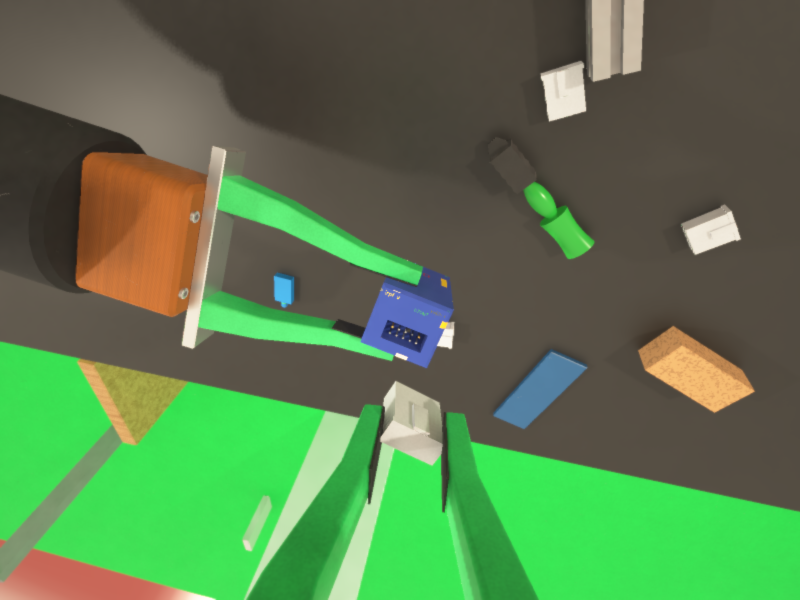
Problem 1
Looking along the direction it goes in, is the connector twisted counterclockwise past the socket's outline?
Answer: No.

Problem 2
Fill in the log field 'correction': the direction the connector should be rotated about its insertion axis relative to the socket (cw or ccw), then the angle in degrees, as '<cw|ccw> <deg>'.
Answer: ccw 9

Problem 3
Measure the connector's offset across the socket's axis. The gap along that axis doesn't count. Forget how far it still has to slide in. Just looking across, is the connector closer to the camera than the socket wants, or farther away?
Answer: farther away

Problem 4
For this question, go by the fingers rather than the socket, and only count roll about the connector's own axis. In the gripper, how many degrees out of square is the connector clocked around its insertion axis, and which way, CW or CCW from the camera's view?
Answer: 27° CW

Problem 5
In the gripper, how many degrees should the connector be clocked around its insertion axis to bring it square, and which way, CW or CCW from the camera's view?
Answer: 27° CCW

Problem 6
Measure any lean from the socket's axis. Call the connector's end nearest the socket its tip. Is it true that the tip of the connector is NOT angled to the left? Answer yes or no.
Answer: no

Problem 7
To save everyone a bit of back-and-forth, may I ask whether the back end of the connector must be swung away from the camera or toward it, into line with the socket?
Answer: Toward

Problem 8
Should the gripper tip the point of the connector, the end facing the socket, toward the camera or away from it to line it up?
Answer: Away from it

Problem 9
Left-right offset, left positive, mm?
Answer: -6.2 mm

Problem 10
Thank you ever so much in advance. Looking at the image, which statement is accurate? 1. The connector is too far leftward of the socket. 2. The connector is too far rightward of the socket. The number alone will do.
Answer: 2
